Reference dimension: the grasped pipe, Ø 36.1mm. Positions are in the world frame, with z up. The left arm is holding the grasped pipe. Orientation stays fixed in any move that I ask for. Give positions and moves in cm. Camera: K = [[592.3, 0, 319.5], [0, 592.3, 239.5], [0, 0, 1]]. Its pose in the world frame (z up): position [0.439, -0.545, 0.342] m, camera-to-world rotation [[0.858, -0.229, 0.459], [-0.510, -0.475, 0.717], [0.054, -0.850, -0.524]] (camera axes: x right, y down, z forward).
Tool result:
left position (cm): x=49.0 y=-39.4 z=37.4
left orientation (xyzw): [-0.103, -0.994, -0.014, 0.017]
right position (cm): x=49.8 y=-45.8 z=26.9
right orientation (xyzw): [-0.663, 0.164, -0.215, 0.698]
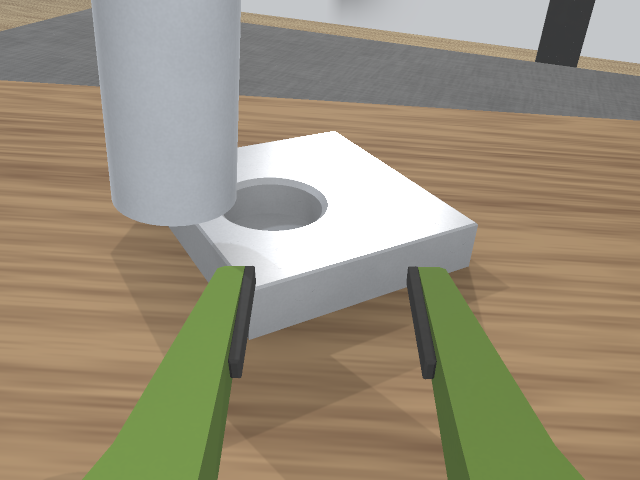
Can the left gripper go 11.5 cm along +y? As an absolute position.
x=49.0 y=-27.9 z=37.4

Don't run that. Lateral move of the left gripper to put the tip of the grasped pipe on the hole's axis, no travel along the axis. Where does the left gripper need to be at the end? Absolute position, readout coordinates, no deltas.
x=53.0 y=-37.9 z=37.4
